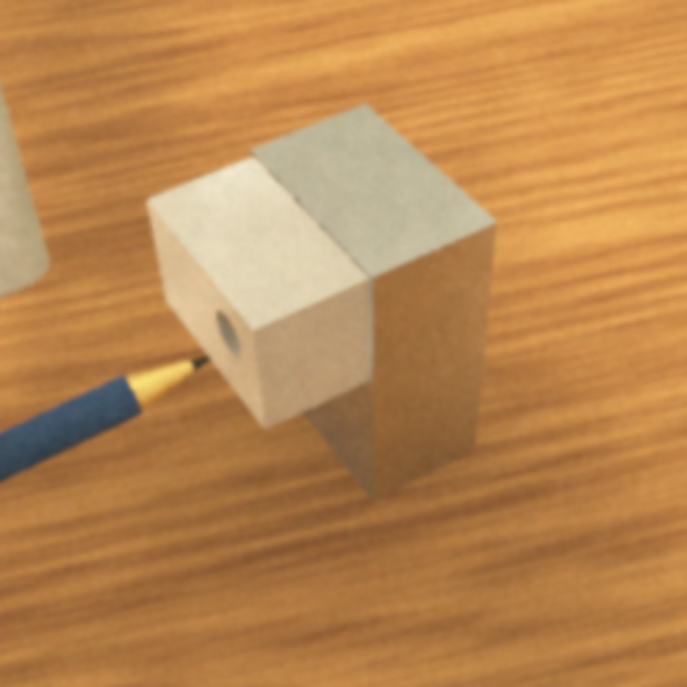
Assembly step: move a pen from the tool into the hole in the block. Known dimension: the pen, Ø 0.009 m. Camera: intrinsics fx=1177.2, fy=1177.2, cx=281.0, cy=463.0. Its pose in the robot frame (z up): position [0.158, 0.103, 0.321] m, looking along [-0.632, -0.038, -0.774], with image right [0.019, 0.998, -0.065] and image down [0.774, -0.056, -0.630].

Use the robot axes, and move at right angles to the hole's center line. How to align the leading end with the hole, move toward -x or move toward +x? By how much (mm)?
-x, 1.9 mm
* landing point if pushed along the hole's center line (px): (234, 346)
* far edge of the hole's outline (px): (222, 337)
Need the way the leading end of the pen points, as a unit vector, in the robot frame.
[-0.48, 0.88, 0.04]
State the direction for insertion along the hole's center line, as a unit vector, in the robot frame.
[-0.48, 0.88, 0.00]
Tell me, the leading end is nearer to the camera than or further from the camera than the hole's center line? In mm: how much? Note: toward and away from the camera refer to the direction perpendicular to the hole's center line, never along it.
nearer, 0.1 mm
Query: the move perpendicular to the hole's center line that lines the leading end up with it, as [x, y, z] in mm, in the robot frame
[-1.9, -1.0, 1.9]
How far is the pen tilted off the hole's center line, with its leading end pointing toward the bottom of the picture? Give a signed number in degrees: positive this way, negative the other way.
-1
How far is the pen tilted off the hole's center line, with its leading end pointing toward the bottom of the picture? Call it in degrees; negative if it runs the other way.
-1
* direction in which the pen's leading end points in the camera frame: [0.86, -0.44, 0.24]
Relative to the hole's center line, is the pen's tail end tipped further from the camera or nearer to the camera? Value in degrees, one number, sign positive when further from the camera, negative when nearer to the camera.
2
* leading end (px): (210, 357)
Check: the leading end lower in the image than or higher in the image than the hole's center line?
lower
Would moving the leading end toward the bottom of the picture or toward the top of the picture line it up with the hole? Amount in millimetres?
up, 2.9 mm
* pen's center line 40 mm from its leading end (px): (33, 442)
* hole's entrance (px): (228, 334)
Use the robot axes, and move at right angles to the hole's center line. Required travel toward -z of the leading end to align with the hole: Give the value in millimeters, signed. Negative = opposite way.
-1.9
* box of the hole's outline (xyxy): [215, 309, 241, 358]
